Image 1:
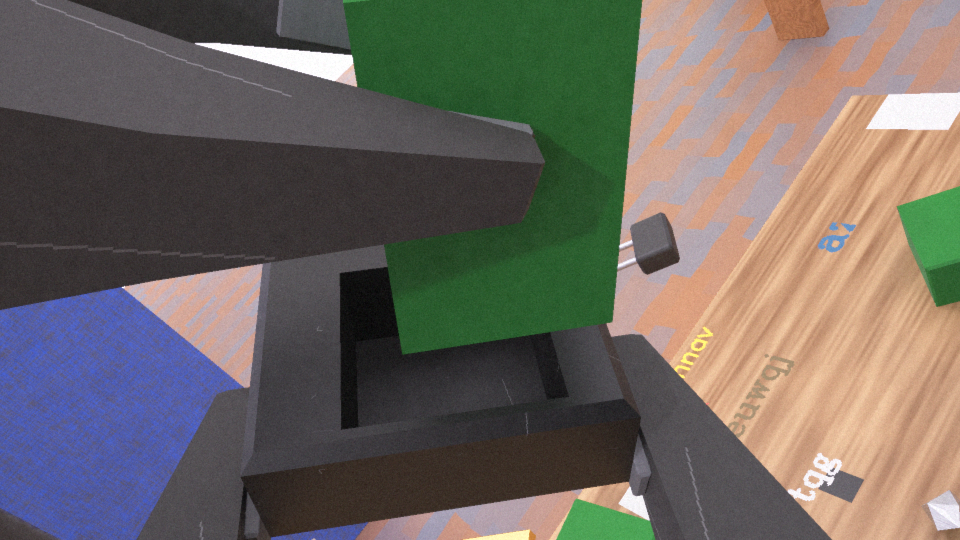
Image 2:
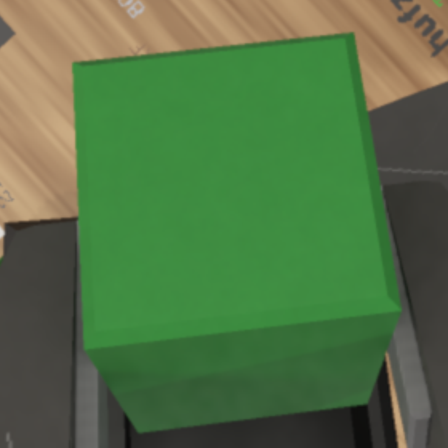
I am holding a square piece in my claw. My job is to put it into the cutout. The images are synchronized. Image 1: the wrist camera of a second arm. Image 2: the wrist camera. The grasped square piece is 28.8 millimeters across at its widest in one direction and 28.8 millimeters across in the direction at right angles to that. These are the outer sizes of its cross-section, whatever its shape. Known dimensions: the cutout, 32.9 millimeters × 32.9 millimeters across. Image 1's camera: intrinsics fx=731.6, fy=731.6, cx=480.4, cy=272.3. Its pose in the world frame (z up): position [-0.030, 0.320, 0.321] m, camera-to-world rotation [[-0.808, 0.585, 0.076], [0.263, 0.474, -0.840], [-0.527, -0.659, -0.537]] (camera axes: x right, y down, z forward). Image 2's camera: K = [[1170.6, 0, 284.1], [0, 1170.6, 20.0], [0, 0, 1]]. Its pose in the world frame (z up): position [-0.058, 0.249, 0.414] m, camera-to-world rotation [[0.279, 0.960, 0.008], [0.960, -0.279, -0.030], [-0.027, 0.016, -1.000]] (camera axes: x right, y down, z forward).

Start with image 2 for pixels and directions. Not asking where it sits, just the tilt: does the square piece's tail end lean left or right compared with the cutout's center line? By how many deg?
3° left
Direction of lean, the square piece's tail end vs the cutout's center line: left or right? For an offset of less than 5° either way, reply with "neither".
neither
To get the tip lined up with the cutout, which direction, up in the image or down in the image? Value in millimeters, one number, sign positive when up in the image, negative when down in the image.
-8
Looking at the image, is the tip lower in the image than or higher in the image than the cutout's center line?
Higher
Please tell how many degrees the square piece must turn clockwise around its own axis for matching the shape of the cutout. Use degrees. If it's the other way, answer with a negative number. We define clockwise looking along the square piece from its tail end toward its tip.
1
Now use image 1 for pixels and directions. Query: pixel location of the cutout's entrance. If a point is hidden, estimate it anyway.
(443, 329)
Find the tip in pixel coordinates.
(490, 277)
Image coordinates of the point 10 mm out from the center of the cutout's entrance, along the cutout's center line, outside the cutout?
(438, 284)
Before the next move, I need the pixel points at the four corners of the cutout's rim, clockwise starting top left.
(339, 272), (525, 249), (568, 396), (341, 429)
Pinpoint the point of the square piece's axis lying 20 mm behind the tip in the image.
(484, 163)
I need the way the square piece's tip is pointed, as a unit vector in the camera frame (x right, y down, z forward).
[0.05, 0.77, 0.64]
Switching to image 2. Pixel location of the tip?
(241, 306)
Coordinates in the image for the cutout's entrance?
(244, 383)
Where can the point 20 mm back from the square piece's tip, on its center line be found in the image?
(237, 263)
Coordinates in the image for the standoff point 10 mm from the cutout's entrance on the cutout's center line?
(247, 367)
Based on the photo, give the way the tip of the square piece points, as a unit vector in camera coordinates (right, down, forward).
[-0.01, 0.47, 0.88]
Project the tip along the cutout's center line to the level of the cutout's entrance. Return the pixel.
(239, 325)
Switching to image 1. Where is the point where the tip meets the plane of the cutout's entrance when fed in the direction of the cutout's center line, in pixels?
(492, 322)
